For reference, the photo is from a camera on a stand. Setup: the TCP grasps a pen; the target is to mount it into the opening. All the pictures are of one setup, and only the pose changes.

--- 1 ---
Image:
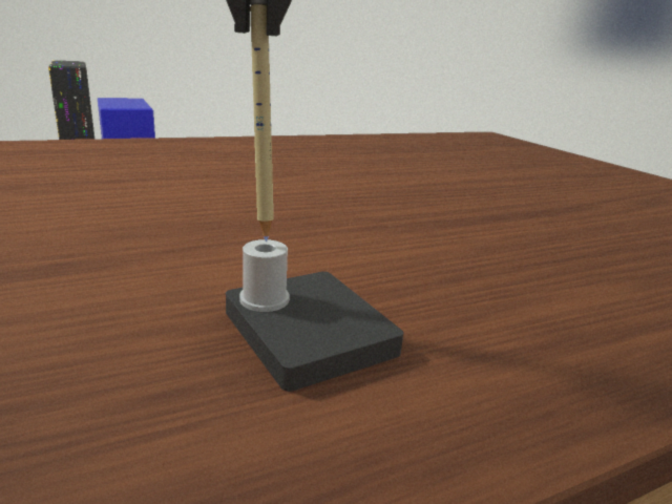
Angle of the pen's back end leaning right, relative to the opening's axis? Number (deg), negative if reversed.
-3
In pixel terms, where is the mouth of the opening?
(265, 247)
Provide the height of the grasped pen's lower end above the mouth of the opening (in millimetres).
2.9

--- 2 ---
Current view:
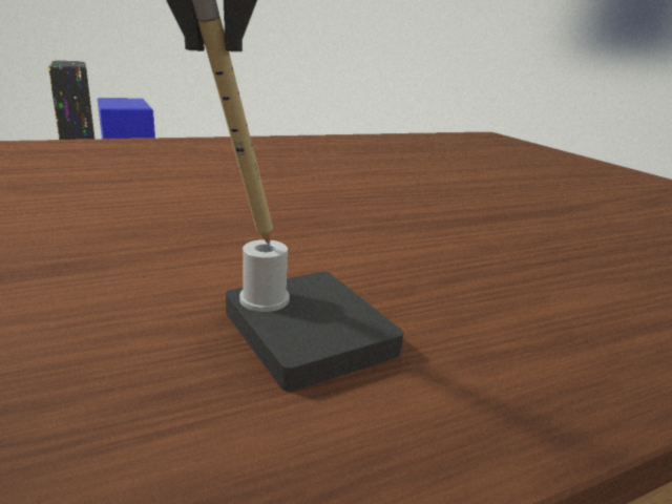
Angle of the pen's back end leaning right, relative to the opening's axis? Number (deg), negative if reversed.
-12
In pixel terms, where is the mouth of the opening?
(265, 247)
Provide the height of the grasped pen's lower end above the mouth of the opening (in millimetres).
1.6
